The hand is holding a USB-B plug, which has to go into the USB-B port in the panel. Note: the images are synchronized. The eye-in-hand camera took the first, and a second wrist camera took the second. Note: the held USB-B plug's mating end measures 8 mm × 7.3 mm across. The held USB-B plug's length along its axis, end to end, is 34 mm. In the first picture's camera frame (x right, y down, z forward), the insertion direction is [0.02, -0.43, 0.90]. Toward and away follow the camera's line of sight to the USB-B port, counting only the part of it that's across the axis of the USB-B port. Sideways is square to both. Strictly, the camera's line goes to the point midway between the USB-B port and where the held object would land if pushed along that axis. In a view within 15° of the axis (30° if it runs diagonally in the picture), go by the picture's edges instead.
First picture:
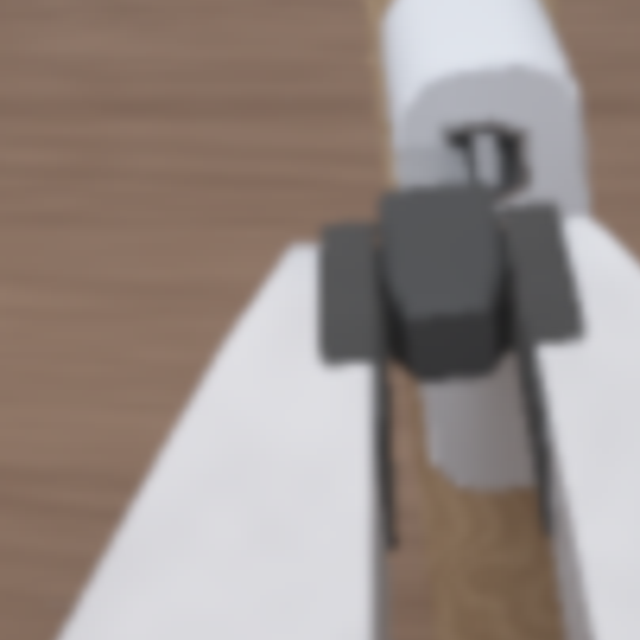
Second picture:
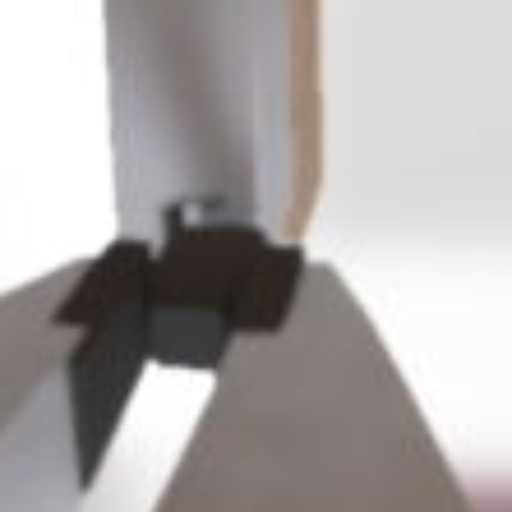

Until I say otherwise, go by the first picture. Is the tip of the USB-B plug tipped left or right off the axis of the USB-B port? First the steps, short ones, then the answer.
Tip at [433, 177]
30 mm back along its center line: [449, 323]
If it were straight, that would be at [458, 313]
The difference has a component of 10.7 px left
At about 10.66 px/mm, that's 10.7 / 10.66 = 1.0 mm
Its back end leans asin(1.0 / 30) = 2° that way, so its tip points right
Answer: right
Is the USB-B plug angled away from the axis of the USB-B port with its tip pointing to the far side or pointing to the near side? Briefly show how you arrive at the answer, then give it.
If it were straight, the USB-B plug would be seen about 25° from end-on
It's seen about 27° from end-on
Its back end leans 27 - 25 = 2° to the far side, so its tip points to the near side
Answer: near side
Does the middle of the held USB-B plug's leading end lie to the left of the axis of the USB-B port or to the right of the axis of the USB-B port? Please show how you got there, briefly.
Tip at [433, 177], USB-B port at [487, 163]
Gap along the axis ≈ 1.5 mm
Pushed straight in, it lands at [432, 171]
Its miss has a component of 55.2 px left
Scale that way ≈ 9.05 px/mm
Offset = 55.2 / 9.05 = 6.1 mm
Answer: left
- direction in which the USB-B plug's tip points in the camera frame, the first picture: [0.04, -0.46, 0.89]
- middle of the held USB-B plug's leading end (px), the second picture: [234, 233]
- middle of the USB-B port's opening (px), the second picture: [191, 229]
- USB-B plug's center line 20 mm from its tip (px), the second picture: [209, 290]
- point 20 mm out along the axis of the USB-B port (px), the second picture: [156, 290]
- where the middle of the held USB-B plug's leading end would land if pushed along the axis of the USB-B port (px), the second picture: [236, 229]
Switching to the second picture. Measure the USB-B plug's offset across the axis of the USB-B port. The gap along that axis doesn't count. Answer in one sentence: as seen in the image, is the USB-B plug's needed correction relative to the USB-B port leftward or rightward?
Its needed correction is leftward.
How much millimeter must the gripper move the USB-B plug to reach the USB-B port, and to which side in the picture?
5.3 mm to the left
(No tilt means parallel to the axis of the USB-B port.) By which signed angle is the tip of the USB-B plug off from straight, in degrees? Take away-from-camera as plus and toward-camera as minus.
+3°
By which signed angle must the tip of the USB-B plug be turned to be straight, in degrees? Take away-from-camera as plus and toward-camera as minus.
-3°
